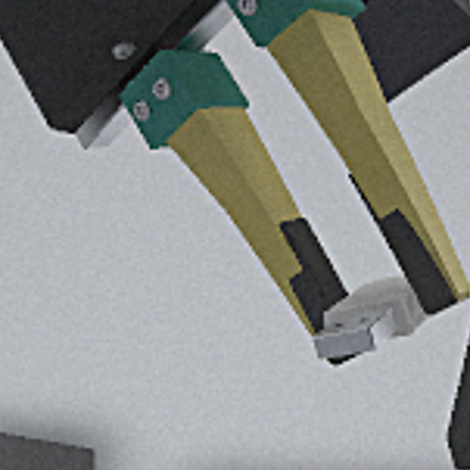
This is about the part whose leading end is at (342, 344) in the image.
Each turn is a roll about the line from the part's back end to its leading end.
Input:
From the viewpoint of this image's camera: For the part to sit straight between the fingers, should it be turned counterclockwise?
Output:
Yes
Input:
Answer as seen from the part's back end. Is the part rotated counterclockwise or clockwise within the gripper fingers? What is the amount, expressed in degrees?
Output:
Counterclockwise, 17 degrees
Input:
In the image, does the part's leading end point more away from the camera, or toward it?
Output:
Toward
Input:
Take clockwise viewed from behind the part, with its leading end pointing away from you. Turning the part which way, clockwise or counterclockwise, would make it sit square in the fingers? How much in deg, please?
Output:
Clockwise, 17 degrees
